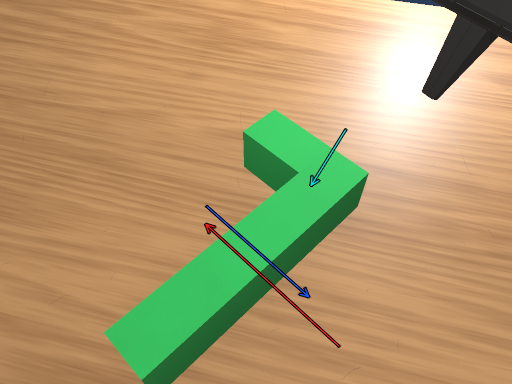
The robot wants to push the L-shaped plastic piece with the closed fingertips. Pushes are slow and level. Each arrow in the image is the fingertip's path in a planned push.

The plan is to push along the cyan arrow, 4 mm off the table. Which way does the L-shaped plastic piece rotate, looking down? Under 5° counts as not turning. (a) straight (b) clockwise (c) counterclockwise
a

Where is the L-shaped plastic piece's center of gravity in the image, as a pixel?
(261, 232)
